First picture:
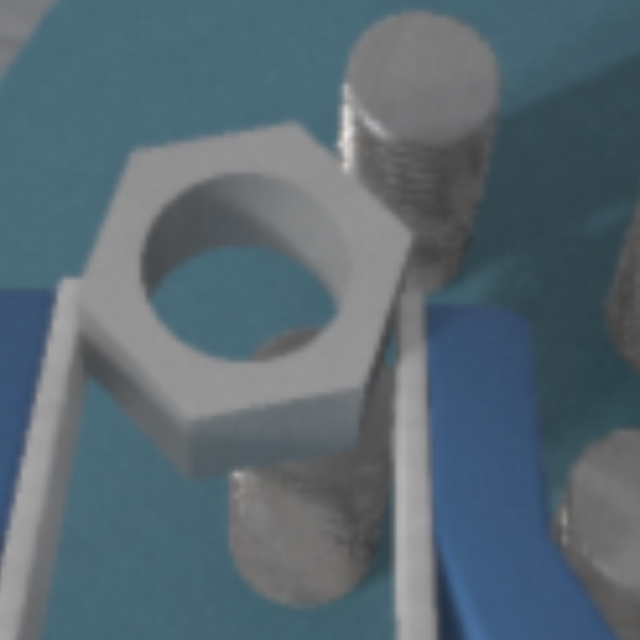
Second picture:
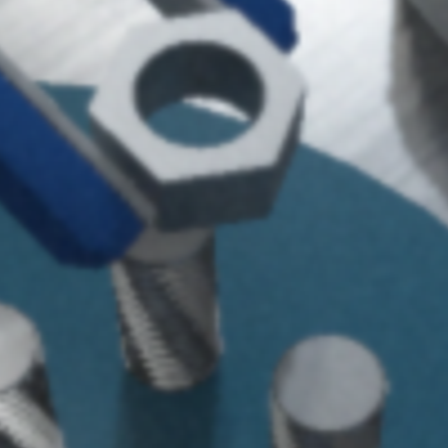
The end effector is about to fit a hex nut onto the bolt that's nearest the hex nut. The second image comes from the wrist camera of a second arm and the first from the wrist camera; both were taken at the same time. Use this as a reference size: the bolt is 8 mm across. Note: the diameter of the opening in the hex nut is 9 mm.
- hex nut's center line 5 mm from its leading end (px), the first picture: (244, 284)
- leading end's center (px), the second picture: (198, 151)
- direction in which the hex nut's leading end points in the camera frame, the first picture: [-0.03, 0.56, 0.83]
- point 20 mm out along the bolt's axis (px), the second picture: (141, 37)
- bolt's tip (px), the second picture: (159, 219)
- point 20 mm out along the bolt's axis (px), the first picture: (340, 216)
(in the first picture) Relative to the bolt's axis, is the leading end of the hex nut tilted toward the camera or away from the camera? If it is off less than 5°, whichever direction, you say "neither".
neither
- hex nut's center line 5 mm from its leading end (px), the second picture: (198, 109)
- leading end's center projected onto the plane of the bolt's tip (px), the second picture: (200, 191)
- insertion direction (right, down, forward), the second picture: [0.03, 0.50, 0.87]
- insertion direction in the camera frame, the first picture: [-0.03, 0.51, 0.86]
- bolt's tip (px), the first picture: (318, 402)
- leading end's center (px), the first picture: (242, 335)
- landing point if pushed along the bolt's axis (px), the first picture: (240, 375)
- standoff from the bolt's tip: 5 mm
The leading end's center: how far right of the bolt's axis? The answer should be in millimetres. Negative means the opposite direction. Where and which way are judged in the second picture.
3
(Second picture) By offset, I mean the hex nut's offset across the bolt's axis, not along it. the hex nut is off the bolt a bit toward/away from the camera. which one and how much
away, 2 mm
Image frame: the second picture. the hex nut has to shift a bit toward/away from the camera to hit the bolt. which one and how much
toward, 2 mm
